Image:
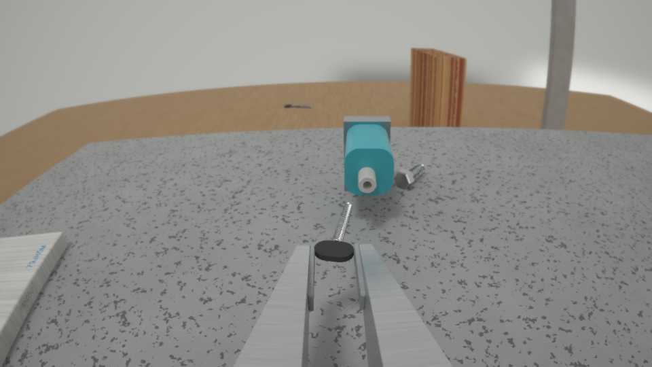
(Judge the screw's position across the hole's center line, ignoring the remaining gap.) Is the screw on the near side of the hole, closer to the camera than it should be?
Yes
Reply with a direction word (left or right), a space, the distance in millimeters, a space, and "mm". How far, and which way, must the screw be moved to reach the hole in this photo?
right 8.9 mm
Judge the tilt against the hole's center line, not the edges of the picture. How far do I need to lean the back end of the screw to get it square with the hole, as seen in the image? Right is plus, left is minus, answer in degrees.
7°
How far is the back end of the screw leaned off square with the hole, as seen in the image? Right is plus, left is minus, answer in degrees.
-7°
